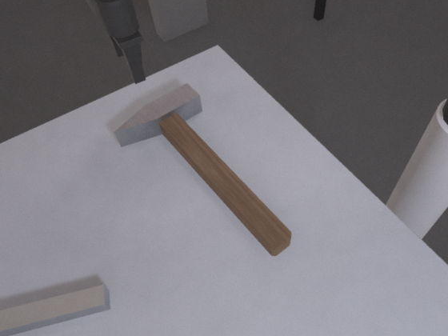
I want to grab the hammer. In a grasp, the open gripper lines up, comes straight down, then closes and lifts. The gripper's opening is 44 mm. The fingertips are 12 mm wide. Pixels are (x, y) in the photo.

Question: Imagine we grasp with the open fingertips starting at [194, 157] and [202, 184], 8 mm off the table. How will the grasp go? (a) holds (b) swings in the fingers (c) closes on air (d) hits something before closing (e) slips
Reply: d
